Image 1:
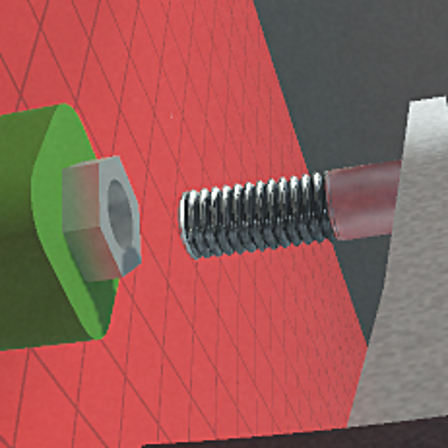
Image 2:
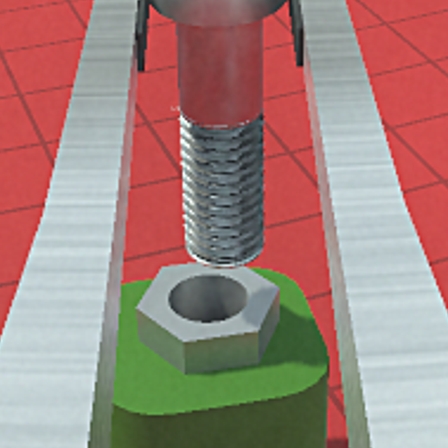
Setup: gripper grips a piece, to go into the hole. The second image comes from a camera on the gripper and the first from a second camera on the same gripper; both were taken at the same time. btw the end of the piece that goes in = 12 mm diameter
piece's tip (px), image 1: (188, 225)
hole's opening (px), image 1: (120, 215)
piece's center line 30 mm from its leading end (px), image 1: (364, 201)
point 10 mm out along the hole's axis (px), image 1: (175, 206)
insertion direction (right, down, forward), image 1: [-0.98, 0.19, 0.03]
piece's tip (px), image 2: (224, 245)
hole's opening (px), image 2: (208, 298)
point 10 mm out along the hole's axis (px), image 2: (206, 247)
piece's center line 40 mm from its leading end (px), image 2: (219, 12)
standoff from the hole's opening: 1.20 cm
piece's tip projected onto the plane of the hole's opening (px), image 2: (226, 307)
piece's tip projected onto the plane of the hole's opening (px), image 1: (122, 236)
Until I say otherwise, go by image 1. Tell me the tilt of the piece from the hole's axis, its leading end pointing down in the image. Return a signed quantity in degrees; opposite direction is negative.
-2
